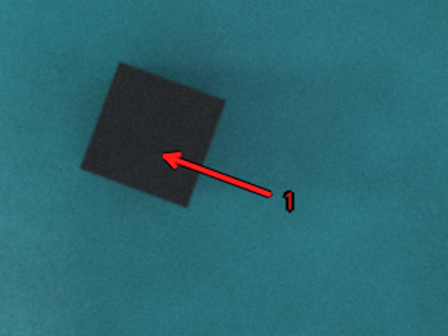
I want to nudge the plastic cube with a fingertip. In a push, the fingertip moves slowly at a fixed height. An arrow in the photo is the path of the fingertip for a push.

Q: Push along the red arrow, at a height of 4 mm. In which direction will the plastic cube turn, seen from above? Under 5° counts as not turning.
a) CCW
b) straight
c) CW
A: c

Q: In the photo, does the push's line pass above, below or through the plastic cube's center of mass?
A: Below it

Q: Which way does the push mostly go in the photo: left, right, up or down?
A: left
